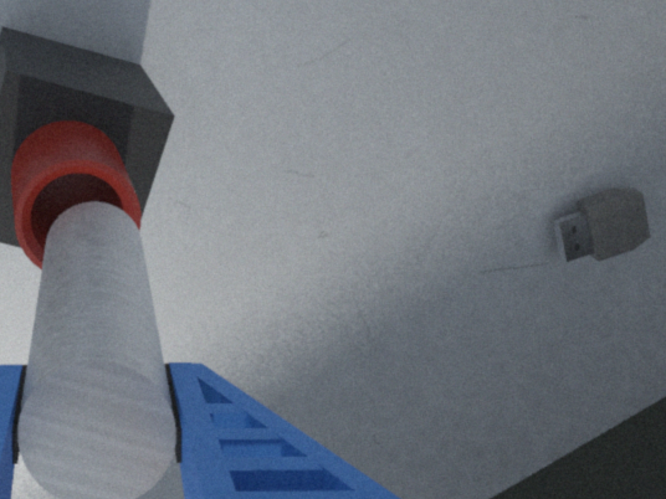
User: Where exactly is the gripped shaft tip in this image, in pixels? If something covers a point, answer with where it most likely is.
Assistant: (94, 249)
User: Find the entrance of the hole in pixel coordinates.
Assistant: (78, 221)
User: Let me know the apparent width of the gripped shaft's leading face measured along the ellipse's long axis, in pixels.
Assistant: 97
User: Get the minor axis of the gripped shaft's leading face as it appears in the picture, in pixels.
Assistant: 93
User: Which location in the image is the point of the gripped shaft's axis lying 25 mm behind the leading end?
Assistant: (94, 283)
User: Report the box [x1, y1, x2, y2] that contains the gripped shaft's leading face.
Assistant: [46, 202, 142, 295]
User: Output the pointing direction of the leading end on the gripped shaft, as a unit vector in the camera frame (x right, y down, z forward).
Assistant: [0.03, -0.25, 0.97]
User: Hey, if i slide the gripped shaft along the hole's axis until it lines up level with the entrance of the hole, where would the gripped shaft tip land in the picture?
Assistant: (85, 216)
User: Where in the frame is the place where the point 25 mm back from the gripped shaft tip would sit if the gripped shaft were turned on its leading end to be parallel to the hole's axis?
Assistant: (106, 296)
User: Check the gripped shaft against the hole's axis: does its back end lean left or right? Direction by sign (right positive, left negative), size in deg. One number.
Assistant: -3.5
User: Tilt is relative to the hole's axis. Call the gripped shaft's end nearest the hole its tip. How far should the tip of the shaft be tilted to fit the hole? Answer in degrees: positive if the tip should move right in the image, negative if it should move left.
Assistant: -3.5°
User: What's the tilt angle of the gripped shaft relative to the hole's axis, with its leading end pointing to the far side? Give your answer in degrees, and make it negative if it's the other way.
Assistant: 6.7
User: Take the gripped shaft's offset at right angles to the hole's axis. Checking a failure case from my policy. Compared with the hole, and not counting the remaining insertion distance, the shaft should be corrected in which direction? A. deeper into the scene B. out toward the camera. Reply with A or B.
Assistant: A
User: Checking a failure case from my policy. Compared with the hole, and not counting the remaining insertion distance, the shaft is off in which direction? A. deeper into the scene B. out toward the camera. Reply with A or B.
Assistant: B
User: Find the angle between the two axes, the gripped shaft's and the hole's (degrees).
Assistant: 7.5
